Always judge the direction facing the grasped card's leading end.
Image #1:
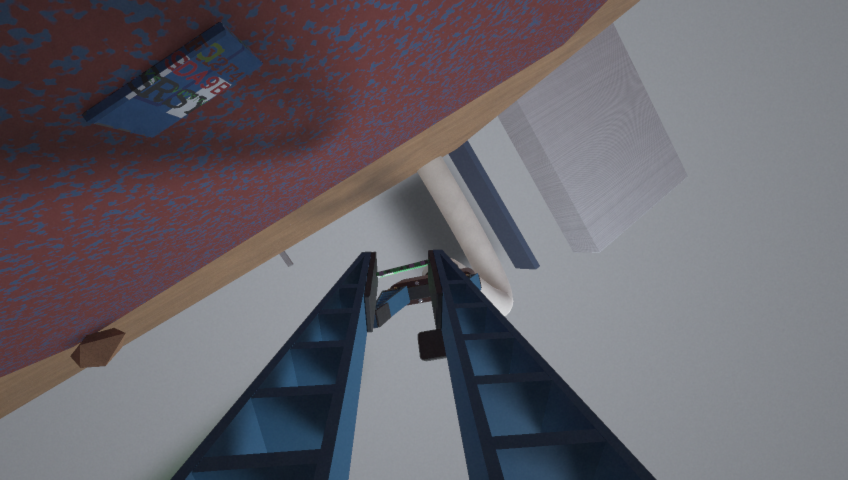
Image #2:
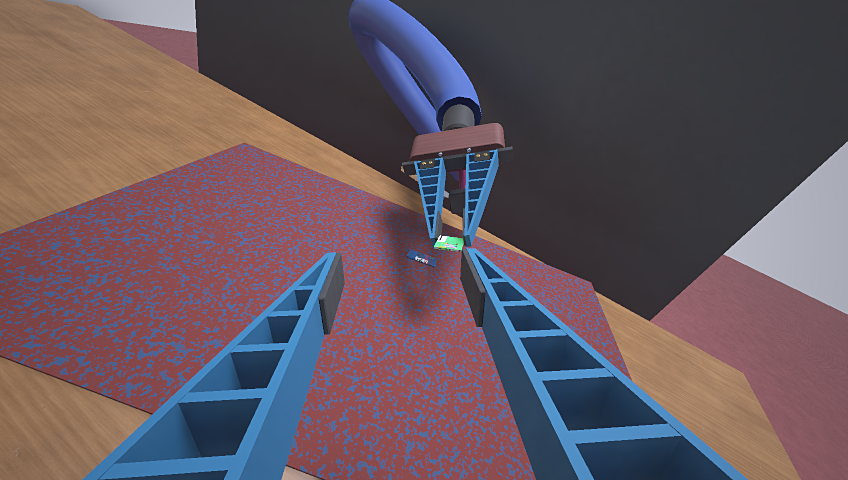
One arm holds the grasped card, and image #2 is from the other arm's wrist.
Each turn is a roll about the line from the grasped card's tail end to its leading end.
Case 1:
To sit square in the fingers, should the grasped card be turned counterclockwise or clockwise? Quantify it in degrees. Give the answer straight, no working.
Counterclockwise, 12°

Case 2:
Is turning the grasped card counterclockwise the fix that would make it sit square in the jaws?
Yes
